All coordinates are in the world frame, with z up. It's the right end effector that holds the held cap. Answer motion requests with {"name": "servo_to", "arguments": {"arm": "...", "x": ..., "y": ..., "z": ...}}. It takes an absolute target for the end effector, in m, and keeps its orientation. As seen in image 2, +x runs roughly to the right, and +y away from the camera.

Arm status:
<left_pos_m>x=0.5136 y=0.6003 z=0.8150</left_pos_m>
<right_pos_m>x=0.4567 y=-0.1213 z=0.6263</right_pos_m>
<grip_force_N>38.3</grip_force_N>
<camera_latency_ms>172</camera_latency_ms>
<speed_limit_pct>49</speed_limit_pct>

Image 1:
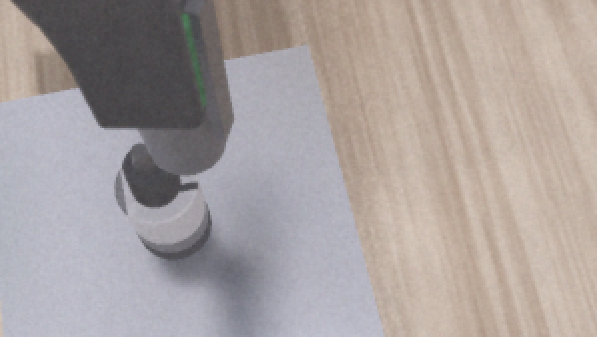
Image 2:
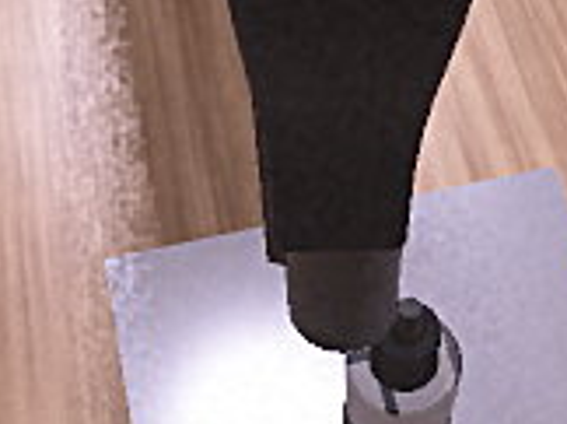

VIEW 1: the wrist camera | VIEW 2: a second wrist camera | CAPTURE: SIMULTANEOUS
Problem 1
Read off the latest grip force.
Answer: 38.3 N
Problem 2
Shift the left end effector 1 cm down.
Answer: {"name": "servo_to", "arguments": {"arm": "left", "x": 0.5136, "y": 0.6003, "z": 0.8050}}
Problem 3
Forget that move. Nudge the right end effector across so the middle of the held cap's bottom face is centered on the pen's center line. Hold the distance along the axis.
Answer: {"name": "servo_to", "arguments": {"arm": "right", "x": 0.4672, "y": -0.1201, "z": 0.6263}}
